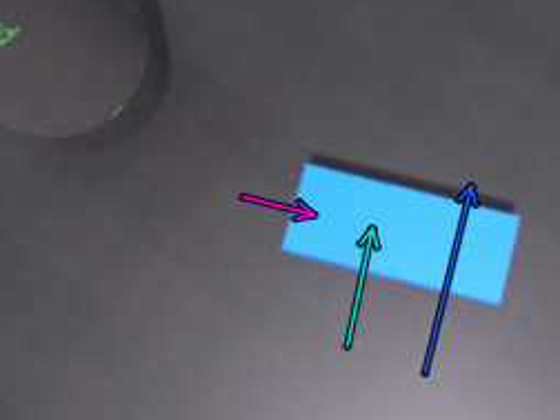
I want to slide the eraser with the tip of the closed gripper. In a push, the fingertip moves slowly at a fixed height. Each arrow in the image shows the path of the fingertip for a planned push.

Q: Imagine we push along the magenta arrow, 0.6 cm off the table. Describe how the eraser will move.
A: It slides along with almost no turn.
